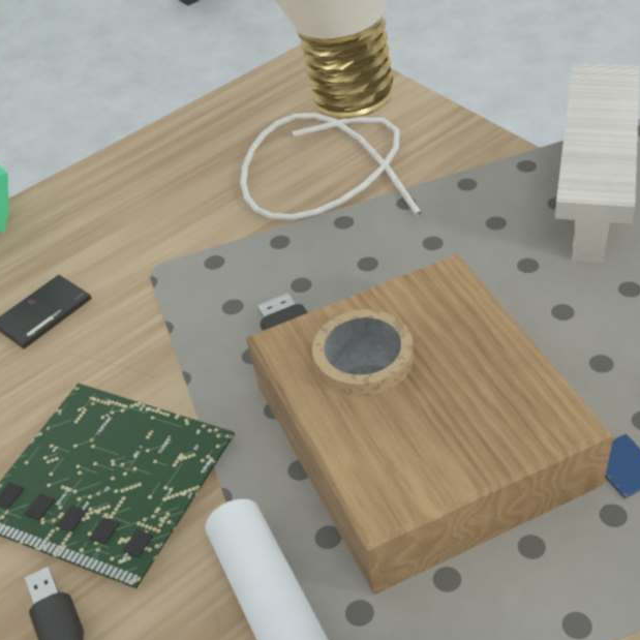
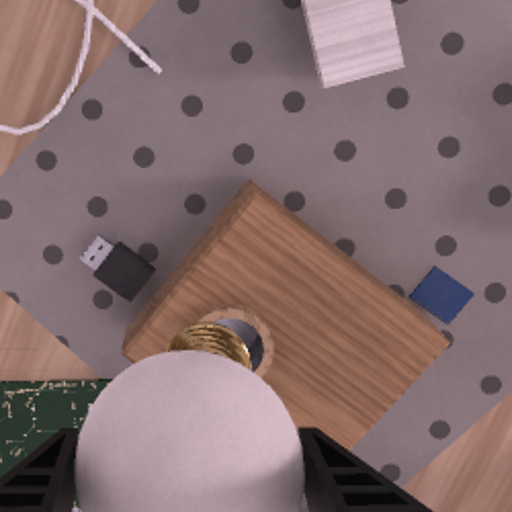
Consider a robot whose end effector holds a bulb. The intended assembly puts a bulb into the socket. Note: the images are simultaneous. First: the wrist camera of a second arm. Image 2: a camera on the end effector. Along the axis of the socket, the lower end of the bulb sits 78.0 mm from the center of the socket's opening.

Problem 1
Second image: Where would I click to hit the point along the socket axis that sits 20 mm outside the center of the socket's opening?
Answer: [232, 371]

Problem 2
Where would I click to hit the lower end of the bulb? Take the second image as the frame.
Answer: [208, 361]

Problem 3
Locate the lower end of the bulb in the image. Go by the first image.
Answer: [354, 97]

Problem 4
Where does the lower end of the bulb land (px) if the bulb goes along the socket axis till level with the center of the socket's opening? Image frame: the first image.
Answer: [372, 283]

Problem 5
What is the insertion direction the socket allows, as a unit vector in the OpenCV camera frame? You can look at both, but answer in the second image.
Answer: [0.07, -0.18, 0.98]

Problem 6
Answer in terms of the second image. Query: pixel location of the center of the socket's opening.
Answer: [230, 349]

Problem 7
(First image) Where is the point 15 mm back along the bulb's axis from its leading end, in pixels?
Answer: [345, 51]

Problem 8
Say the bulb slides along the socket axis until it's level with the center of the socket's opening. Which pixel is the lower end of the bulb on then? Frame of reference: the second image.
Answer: [205, 279]

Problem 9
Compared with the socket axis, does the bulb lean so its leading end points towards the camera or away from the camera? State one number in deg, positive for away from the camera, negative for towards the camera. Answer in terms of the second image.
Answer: +1

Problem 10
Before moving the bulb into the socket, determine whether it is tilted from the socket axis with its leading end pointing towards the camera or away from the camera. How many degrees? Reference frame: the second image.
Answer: 1° away

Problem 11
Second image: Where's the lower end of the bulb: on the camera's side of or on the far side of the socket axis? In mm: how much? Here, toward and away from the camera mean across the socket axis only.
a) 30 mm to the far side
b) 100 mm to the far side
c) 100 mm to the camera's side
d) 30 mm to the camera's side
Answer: d

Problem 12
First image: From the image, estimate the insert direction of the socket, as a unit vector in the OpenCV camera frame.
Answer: [0.08, 0.63, 0.77]

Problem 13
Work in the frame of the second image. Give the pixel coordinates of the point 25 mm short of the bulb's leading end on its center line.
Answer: [200, 400]

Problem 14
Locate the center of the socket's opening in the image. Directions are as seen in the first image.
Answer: [362, 345]

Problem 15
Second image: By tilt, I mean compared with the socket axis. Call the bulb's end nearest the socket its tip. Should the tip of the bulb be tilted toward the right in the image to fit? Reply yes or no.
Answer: no

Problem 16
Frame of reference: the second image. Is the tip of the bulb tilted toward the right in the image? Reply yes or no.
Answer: yes

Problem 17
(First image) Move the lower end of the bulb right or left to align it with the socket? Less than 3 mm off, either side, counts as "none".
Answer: left

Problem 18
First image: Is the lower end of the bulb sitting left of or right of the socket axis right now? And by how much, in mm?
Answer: 6 mm right
